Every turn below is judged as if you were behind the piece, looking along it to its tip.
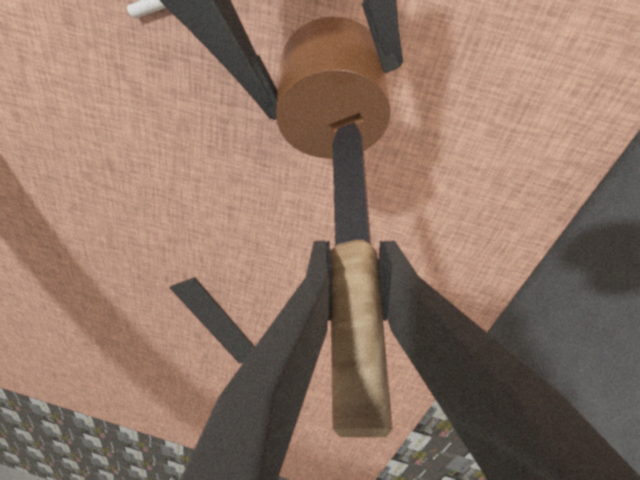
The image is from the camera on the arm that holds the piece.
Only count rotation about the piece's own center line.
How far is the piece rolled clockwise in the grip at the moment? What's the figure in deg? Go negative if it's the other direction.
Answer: -27
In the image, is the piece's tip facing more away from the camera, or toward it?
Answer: Away
